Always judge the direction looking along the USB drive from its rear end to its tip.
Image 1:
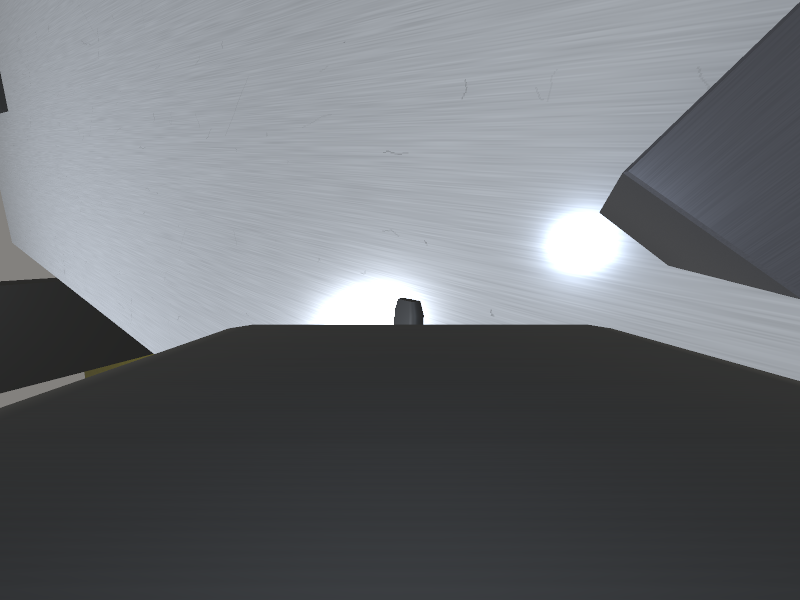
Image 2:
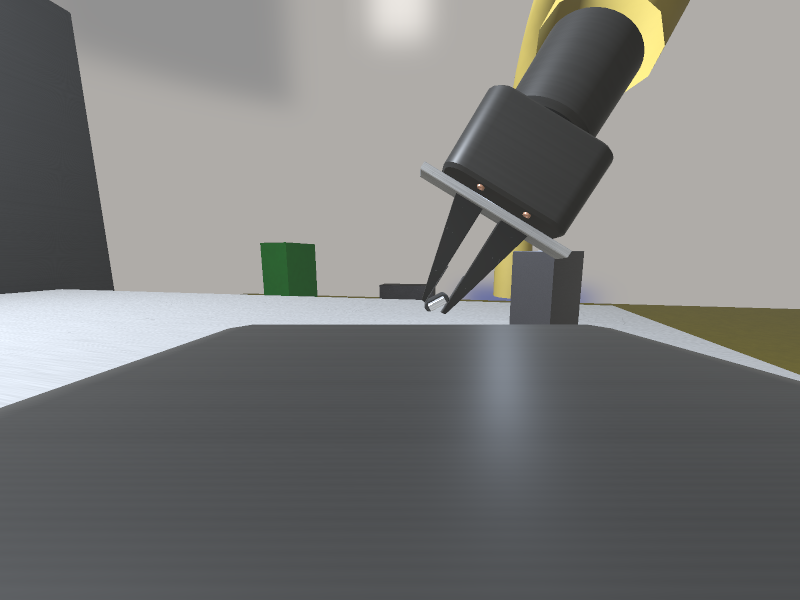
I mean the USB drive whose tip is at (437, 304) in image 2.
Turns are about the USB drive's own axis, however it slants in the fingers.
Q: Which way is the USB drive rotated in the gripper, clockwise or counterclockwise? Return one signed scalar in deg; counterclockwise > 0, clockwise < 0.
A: 30
